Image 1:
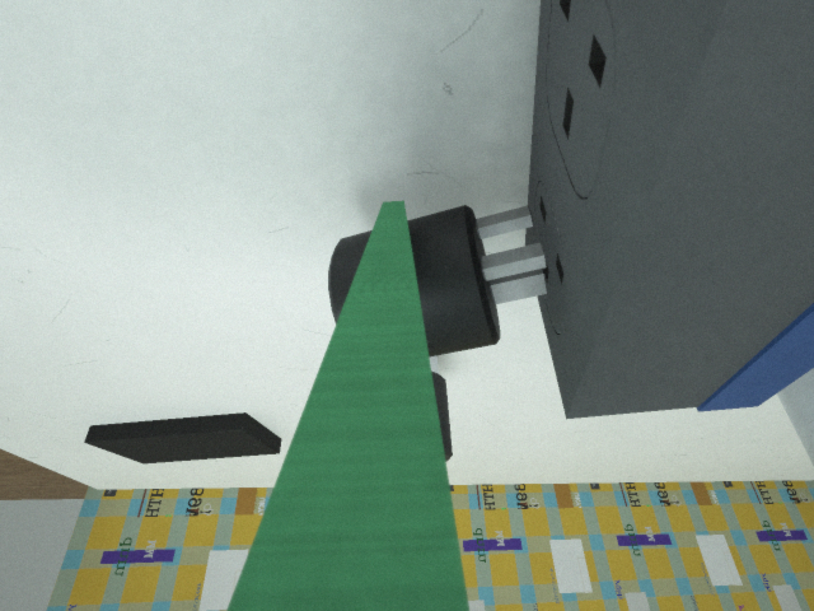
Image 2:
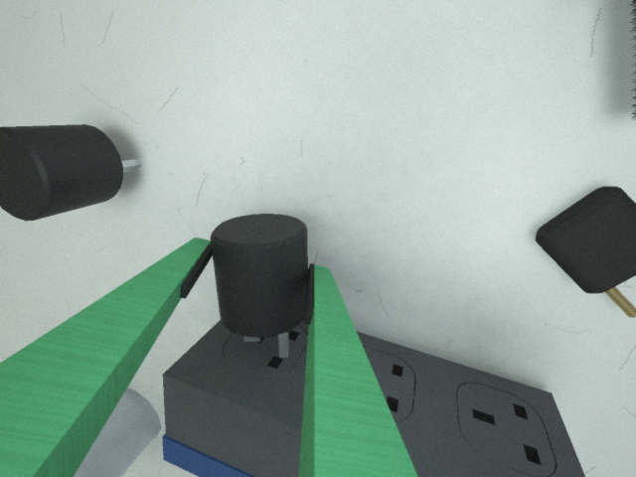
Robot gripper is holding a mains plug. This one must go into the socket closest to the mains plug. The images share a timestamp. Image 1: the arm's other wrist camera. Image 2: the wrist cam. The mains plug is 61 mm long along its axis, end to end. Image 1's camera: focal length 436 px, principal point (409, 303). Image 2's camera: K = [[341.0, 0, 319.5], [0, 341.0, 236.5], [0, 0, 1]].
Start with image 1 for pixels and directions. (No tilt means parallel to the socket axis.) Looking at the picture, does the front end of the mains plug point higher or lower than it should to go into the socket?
higher
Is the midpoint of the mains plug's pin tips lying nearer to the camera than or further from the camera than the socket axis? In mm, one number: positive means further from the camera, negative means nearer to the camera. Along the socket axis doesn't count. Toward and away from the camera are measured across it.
-0.2
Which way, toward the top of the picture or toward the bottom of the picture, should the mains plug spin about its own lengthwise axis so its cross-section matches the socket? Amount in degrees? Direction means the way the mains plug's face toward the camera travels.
18.7° down
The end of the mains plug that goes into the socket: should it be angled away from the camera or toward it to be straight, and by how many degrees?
Away from the camera, 6.2°
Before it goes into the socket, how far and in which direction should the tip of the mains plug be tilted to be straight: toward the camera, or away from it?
6.2° away from the camera
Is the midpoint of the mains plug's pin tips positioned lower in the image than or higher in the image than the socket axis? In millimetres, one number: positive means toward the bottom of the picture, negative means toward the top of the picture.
0.3
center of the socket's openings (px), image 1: (548, 258)
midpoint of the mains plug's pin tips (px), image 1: (542, 260)
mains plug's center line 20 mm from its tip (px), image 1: (476, 275)
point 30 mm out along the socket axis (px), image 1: (448, 272)
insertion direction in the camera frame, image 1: [0.98, -0.13, -0.13]
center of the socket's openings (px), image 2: (267, 342)
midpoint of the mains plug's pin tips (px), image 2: (267, 339)
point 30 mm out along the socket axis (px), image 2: (272, 292)
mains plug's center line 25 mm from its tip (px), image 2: (264, 296)
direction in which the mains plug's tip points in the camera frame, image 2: [0.00, 0.94, 0.35]
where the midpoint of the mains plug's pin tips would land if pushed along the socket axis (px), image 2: (267, 342)
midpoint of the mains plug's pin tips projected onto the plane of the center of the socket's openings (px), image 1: (548, 259)
